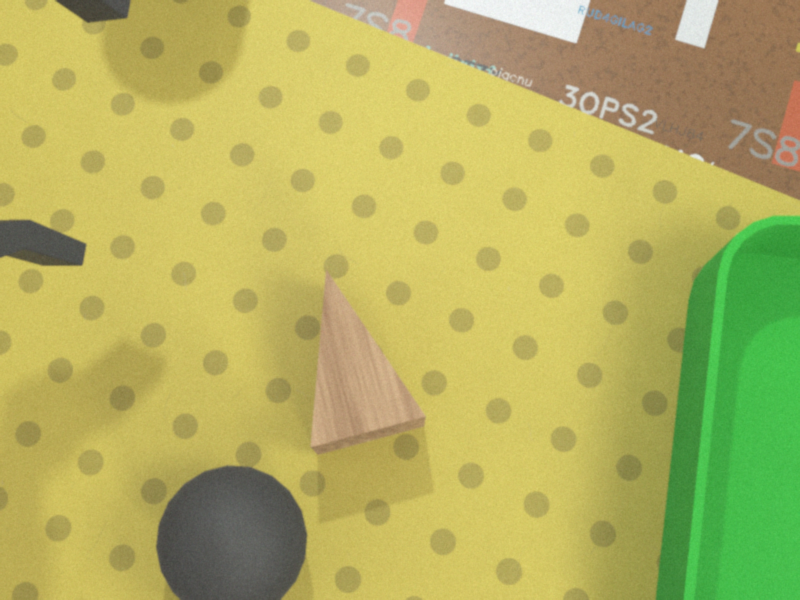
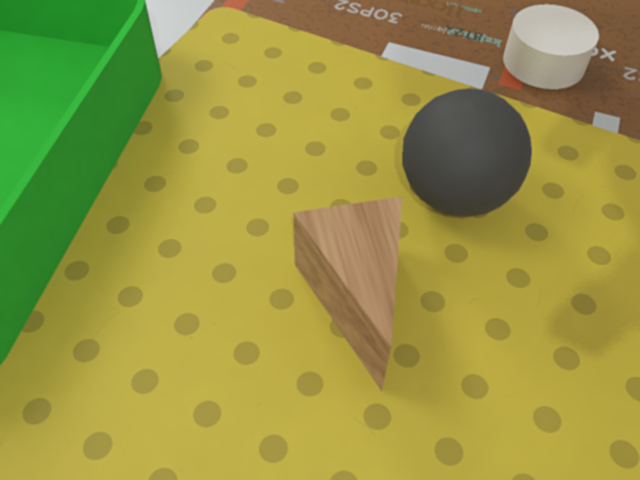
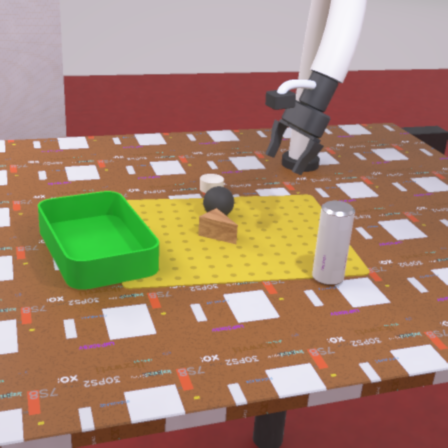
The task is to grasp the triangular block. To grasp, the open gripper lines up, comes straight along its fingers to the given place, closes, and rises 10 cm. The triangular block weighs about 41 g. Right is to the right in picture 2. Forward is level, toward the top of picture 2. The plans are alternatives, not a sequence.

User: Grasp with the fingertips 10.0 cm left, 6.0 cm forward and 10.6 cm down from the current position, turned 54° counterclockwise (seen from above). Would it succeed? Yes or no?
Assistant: No

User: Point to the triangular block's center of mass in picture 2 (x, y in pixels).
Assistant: (358, 273)

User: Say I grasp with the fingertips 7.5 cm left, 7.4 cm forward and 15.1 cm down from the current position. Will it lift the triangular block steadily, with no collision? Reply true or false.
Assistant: false
